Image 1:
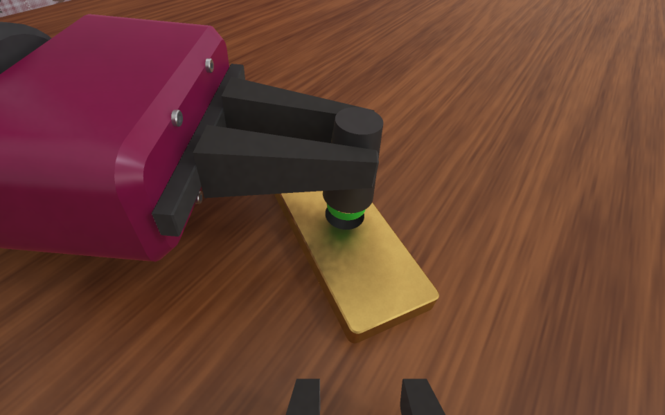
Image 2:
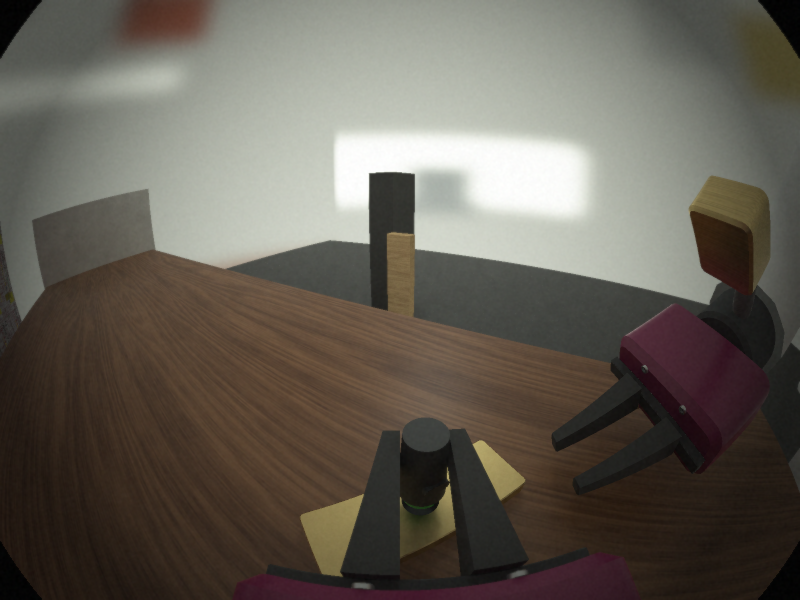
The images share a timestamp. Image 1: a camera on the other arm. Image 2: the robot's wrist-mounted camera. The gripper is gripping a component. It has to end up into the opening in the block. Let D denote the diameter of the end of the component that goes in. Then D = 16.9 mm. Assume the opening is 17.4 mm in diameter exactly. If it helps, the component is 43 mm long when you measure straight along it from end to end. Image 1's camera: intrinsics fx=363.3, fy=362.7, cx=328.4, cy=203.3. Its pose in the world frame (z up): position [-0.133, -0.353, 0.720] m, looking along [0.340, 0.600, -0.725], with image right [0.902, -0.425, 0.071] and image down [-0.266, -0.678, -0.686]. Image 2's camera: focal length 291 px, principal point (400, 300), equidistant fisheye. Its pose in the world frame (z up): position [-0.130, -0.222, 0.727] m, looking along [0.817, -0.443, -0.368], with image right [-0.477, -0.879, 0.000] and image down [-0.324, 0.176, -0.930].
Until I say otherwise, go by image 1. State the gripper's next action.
It's lined up and straight, so push it straight in.
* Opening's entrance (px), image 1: (344, 214)
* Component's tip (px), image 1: (346, 206)
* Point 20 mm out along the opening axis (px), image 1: (349, 181)
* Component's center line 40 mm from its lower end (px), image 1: (358, 127)
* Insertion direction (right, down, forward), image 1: [-0.07, 0.69, 0.72]
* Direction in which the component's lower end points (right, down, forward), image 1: [-0.07, 0.69, 0.72]
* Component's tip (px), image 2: (420, 494)
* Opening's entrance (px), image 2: (420, 499)
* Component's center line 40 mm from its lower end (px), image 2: (425, 439)
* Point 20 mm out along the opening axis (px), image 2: (422, 477)
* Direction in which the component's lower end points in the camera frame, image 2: [0.00, 0.93, 0.37]
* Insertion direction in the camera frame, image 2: [0.00, 0.93, 0.37]
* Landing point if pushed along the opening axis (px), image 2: (420, 499)
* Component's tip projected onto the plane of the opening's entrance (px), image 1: (344, 214)
